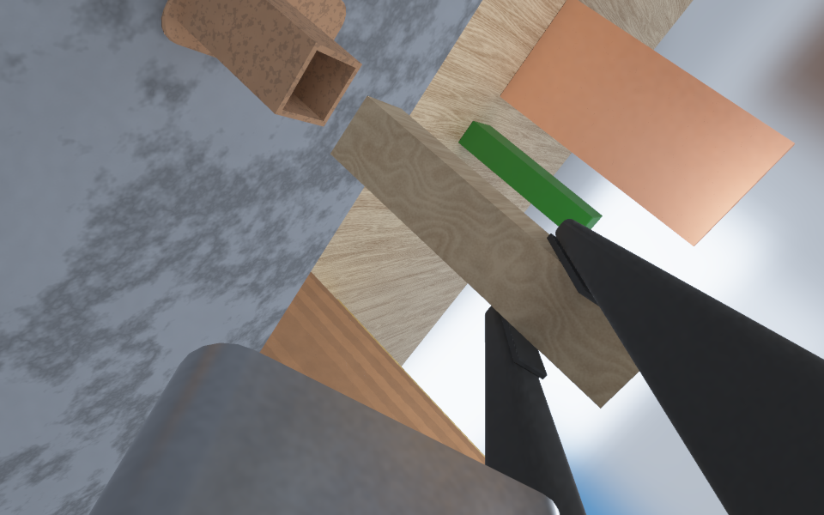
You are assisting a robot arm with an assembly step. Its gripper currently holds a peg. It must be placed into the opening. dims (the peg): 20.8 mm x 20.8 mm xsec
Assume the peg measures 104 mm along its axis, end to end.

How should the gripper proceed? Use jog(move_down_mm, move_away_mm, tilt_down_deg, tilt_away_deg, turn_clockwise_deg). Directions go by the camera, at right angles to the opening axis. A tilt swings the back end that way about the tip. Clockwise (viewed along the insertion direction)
jog(-0.1, -0.2, 0, 0, 0)

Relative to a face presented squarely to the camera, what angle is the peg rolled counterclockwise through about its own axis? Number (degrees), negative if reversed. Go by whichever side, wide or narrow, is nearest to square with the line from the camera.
14

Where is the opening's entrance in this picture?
(320, 88)

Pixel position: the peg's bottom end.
(366, 130)

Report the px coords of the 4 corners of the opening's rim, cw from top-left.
(316, 50), (355, 67), (323, 121), (282, 109)

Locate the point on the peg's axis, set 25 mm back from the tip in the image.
(421, 179)

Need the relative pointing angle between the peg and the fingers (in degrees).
56

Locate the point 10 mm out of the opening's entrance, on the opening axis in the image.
(339, 105)

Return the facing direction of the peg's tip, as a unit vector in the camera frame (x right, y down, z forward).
[-0.68, -0.66, 0.31]

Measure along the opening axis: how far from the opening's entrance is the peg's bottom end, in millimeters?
23.2 mm

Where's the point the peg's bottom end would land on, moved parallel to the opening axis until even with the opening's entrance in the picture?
(320, 88)

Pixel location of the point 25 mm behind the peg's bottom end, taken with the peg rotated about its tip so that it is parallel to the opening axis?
(421, 179)

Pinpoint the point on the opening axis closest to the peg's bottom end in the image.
(367, 130)
